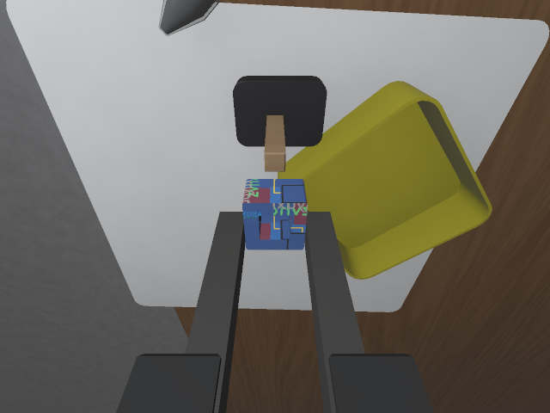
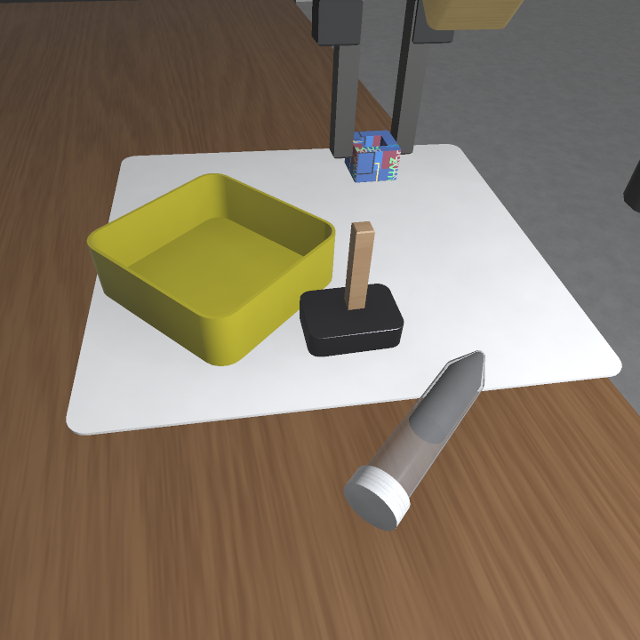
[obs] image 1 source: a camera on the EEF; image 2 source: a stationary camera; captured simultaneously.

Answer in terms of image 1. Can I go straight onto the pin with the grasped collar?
Yes. It's lined up and straight, so guide it straight on.
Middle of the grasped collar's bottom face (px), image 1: [275, 202]
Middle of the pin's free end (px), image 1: [275, 163]
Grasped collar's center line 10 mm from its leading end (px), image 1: [275, 215]
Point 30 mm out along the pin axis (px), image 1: [275, 192]
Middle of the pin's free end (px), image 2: [363, 226]
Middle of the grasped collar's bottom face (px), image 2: [369, 170]
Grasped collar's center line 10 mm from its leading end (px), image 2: [371, 154]
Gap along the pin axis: 38 mm
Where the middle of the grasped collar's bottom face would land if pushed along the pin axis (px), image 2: [363, 226]
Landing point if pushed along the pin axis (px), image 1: [275, 162]
